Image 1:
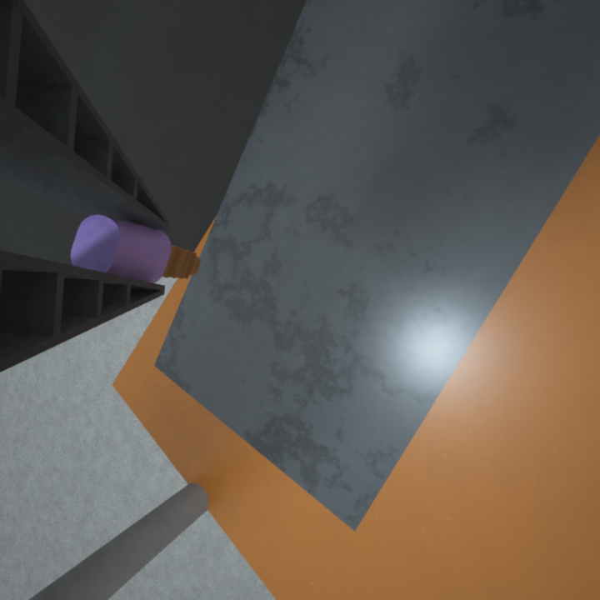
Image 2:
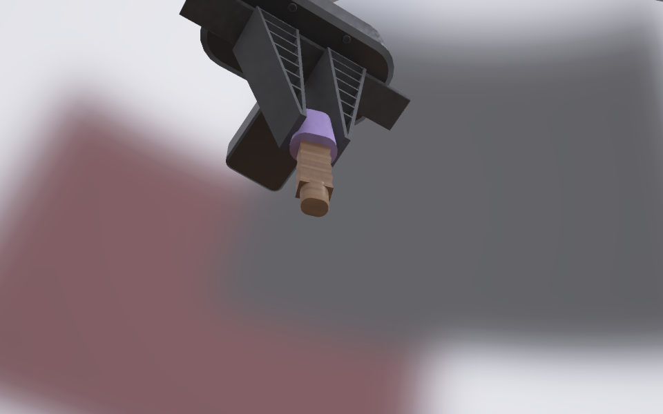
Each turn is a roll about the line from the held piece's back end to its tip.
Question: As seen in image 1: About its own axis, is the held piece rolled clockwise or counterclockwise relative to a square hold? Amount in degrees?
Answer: 17 deg clockwise
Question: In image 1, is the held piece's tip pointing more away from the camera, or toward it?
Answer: Away
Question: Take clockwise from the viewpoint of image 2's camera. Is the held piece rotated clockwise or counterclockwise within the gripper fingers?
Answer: Counterclockwise
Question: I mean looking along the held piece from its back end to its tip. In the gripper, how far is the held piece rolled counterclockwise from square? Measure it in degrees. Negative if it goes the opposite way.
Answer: -17
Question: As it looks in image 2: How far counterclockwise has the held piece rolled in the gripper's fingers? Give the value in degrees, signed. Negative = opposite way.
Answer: +17
